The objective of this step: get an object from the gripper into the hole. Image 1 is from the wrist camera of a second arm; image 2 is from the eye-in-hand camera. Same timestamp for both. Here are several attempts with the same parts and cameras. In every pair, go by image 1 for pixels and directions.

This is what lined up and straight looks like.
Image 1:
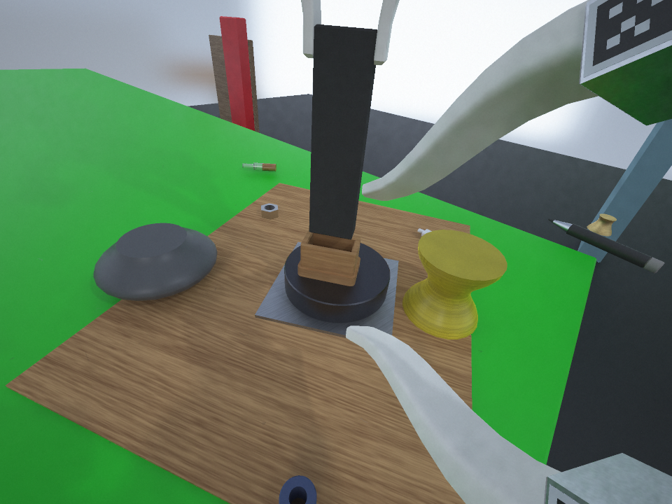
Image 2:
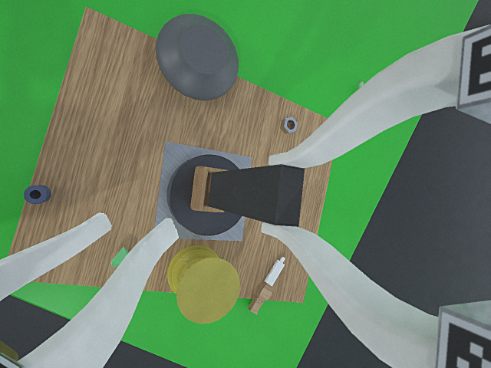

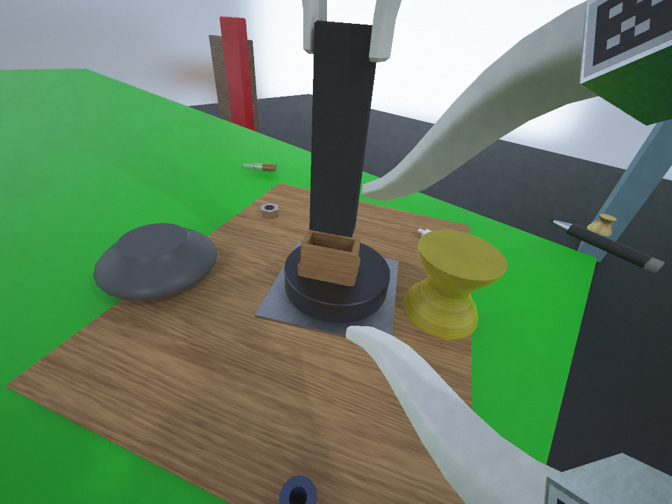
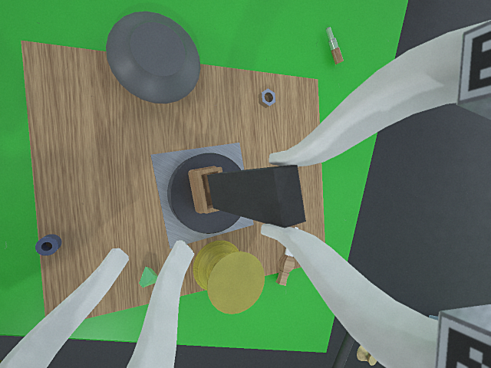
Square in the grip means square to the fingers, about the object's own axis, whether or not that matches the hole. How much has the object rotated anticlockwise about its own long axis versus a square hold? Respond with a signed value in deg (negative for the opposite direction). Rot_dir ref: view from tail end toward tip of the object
+17.9
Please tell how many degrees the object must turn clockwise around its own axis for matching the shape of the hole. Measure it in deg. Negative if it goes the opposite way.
0.0
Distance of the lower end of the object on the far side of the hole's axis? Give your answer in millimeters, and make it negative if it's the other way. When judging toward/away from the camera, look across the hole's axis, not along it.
+0.7
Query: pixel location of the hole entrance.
(331, 241)
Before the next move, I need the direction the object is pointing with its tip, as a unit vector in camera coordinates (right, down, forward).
[-0.07, 0.81, 0.59]
